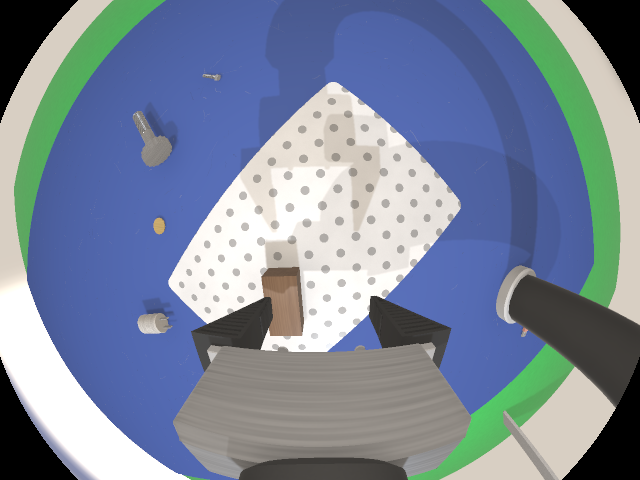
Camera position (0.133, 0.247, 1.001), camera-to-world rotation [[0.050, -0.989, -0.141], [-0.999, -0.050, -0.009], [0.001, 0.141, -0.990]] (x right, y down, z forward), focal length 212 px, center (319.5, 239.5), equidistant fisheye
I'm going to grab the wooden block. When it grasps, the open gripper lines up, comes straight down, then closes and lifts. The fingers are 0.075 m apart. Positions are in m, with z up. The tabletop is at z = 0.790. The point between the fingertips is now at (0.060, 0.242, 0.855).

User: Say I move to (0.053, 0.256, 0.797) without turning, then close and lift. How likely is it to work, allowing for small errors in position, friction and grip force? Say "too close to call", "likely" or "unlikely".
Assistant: too close to call

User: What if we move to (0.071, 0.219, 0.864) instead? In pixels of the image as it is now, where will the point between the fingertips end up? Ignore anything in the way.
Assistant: (354, 300)

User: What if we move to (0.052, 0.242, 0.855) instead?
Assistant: (320, 317)
